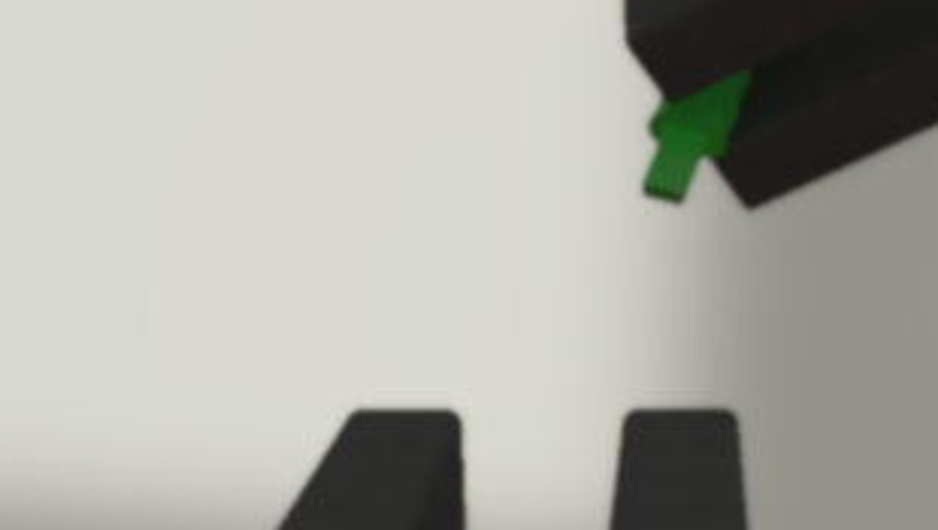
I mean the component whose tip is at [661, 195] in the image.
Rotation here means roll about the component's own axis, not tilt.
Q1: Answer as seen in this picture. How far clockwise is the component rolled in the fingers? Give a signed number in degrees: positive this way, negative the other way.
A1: +32
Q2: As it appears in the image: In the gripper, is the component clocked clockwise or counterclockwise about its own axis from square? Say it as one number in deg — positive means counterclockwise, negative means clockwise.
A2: -32
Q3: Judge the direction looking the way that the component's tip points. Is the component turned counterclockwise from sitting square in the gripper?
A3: yes
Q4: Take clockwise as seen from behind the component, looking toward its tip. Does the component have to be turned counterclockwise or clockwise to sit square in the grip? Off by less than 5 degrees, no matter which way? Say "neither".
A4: clockwise
